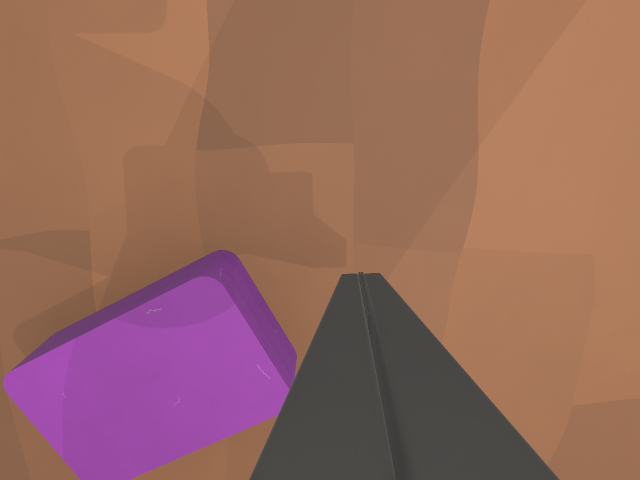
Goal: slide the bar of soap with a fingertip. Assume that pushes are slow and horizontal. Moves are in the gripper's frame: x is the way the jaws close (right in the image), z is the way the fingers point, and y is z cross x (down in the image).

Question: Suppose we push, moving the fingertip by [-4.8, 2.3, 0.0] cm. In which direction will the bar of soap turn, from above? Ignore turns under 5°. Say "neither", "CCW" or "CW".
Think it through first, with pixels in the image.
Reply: The push goes from [360, 287] to [228, 348].
In the image, it goes mostly left.
The center of mass is at [161, 370]. Projected to the push's height, it's at [152, 385].
The push's line passes through the center of mass.
Pushing left, through the center of mass, slides it with almost no turn.
Answer: neither
